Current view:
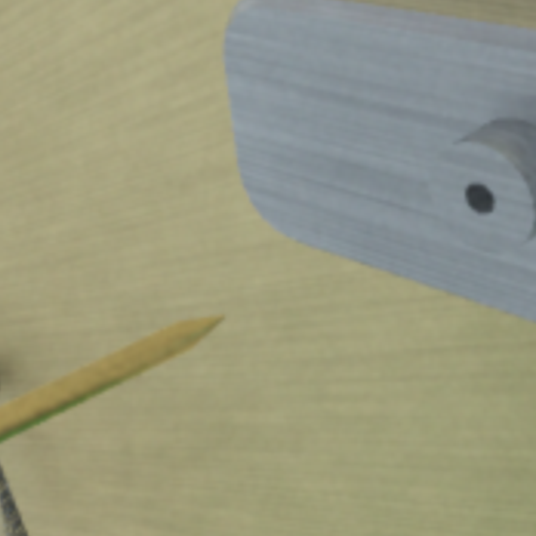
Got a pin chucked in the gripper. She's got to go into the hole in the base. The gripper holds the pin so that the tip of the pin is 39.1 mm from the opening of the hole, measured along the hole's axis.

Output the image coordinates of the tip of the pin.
[223, 316]
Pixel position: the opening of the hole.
[479, 198]
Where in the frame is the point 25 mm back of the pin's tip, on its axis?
[26, 411]
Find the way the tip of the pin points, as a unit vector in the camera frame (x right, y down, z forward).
[0.88, -0.39, 0.27]
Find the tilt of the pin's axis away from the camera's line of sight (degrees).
63°
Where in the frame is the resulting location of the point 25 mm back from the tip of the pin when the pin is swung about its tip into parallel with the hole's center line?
[44, 424]
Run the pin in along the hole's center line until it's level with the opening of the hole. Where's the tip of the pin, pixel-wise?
[460, 173]
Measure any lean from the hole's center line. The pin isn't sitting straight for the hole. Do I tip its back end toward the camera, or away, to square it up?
Toward
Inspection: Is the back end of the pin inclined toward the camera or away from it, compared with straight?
The back end is inclined 6° away from the camera.
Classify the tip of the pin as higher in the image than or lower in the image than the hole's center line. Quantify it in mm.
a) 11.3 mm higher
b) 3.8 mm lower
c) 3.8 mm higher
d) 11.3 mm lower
c
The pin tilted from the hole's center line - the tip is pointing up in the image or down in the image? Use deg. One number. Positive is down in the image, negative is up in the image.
+5
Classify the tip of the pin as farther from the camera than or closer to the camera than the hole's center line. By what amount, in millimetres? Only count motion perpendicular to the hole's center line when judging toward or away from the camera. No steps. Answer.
farther, 0.3 mm
